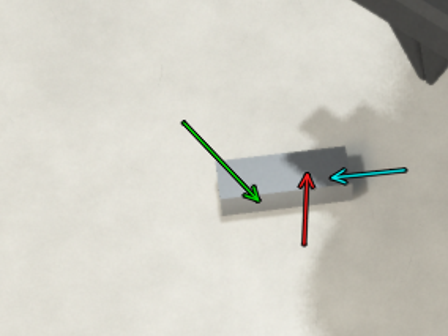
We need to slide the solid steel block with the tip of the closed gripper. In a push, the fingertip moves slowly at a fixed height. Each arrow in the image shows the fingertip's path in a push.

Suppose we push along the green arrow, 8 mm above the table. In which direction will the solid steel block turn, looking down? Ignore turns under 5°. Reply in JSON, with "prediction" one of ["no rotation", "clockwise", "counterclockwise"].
{"prediction": "counterclockwise"}
